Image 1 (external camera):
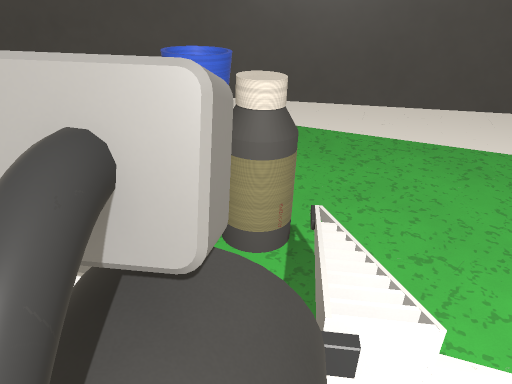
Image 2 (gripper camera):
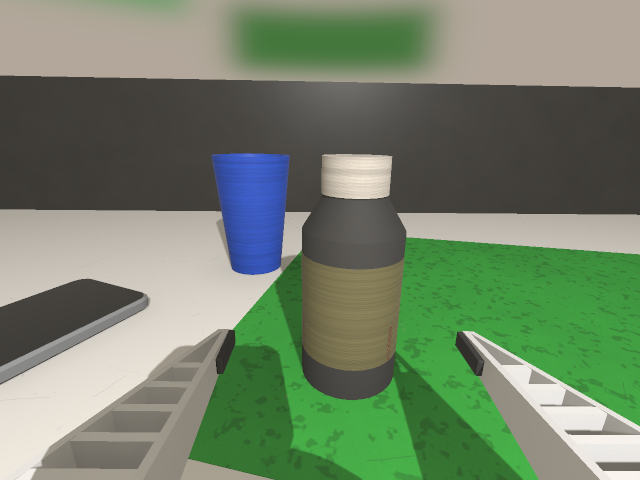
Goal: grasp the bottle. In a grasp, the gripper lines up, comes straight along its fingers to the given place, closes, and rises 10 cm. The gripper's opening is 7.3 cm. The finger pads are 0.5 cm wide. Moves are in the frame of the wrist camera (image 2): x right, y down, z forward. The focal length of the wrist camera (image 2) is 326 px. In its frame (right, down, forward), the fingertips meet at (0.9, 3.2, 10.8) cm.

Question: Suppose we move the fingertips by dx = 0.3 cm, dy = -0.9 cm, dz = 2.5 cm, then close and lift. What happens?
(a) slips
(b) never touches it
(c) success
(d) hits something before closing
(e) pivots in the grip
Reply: a

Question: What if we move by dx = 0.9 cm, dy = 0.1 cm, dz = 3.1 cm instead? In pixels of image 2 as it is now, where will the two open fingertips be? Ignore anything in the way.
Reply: (276, 317) and (446, 319)

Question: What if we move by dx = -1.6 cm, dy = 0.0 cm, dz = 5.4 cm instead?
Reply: (231, 303) and (377, 305)

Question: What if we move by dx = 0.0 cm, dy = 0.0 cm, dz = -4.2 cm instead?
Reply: (180, 398) and (542, 400)
